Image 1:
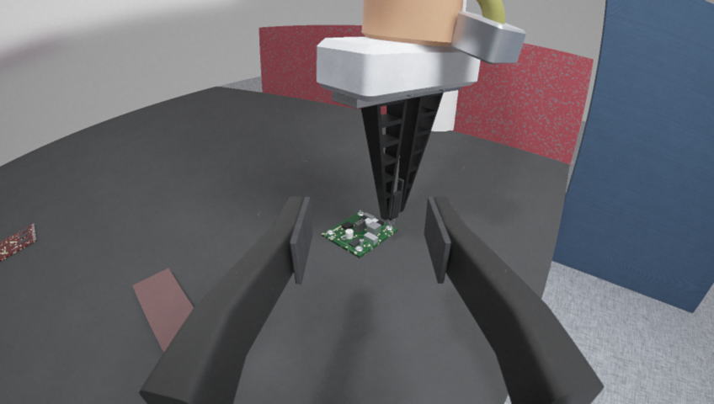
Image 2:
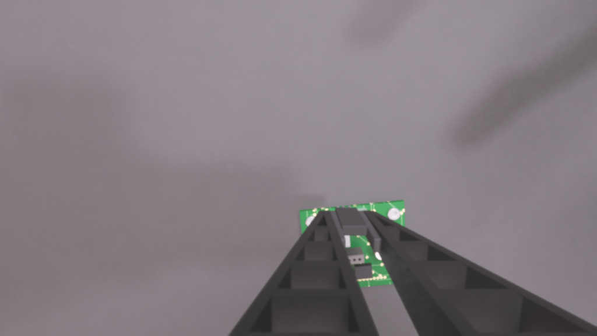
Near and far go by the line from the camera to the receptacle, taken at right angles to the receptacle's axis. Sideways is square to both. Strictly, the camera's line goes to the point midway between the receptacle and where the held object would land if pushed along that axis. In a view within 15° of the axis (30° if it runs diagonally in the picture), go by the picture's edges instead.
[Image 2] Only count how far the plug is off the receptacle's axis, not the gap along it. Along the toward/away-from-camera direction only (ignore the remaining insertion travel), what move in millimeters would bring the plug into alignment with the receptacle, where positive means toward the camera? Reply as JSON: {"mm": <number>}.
{"mm": -29.9}

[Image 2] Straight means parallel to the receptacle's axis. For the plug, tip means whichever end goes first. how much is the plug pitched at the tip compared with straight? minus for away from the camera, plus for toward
-4°
